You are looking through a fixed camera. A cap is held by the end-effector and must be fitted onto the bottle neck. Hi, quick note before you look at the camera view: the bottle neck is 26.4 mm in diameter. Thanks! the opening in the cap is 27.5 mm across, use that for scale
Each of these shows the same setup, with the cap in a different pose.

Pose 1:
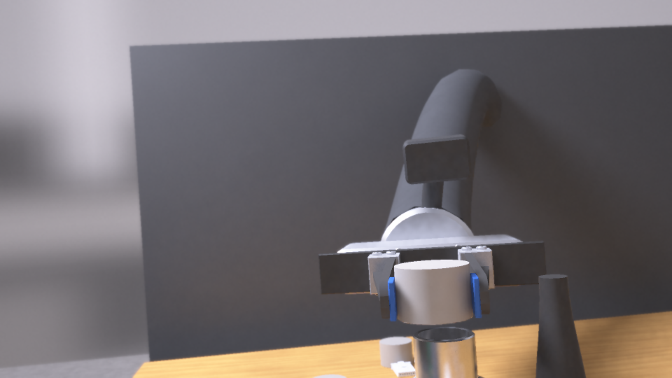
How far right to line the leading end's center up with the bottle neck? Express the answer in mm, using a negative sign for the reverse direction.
3.1

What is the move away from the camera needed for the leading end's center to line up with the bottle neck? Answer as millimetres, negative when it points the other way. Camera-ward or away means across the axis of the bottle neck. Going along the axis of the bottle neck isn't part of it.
4.7
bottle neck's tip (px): (443,333)

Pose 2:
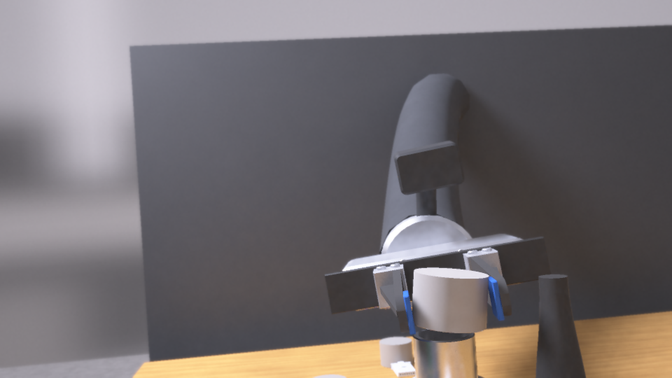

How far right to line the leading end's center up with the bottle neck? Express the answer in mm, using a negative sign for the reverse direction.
-2.4
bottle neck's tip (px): (443,333)

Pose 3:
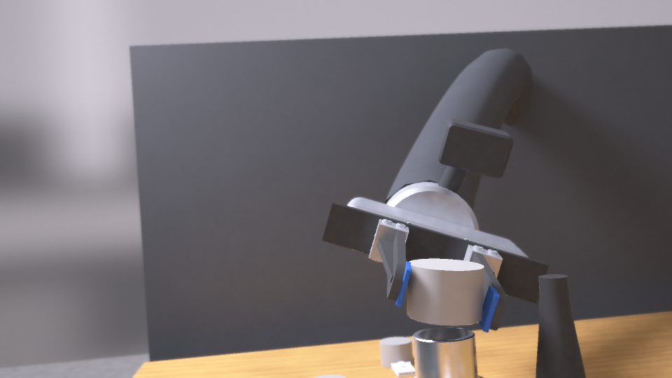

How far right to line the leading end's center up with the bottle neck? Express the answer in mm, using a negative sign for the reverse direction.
-0.9

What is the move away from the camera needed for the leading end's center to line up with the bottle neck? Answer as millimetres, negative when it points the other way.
2.4
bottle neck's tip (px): (443,333)

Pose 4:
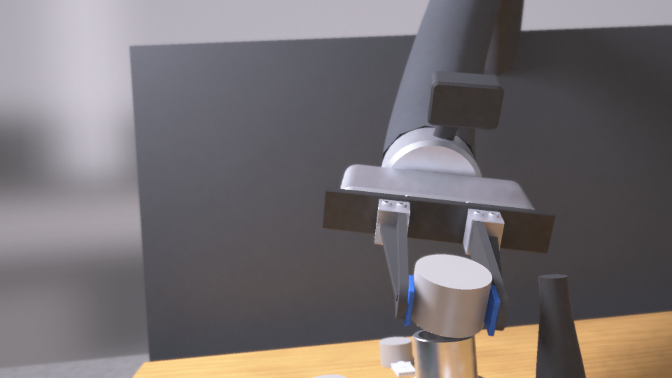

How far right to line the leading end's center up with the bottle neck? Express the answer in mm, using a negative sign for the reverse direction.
-1.5

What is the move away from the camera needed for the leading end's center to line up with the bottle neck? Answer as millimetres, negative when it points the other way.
1.4
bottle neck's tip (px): (443,333)

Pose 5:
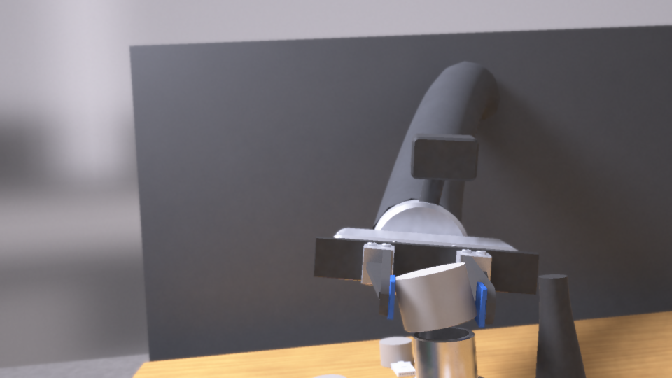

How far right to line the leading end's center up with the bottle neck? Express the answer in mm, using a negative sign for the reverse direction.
0.7

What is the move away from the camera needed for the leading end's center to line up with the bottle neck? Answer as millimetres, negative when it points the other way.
2.1
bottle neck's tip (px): (443,333)

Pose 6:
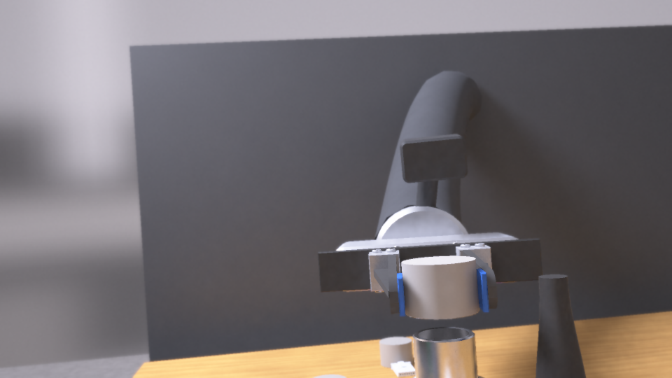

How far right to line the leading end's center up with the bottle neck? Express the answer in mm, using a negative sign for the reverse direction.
0.0

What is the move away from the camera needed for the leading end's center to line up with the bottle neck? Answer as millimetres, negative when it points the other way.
0.0
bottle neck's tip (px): (443,333)

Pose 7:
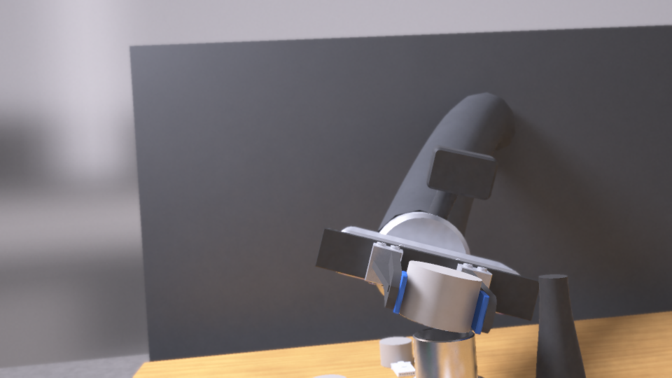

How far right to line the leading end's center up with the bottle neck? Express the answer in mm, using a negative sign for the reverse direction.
3.9

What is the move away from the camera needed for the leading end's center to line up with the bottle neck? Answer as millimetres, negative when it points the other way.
0.7
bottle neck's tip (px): (443,333)
